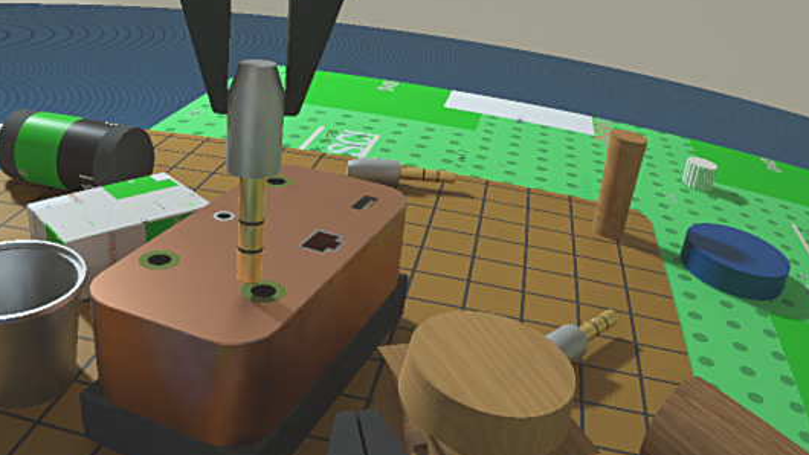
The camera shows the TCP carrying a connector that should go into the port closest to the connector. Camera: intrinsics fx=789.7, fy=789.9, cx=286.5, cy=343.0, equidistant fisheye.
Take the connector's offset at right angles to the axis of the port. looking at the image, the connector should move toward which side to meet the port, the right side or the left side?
the right side
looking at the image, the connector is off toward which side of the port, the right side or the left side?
the left side
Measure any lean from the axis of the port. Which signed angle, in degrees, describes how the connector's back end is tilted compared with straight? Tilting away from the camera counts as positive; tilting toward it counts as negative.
+2°
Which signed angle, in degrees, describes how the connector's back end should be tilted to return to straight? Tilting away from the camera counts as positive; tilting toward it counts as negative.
-2°
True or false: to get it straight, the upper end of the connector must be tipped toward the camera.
True
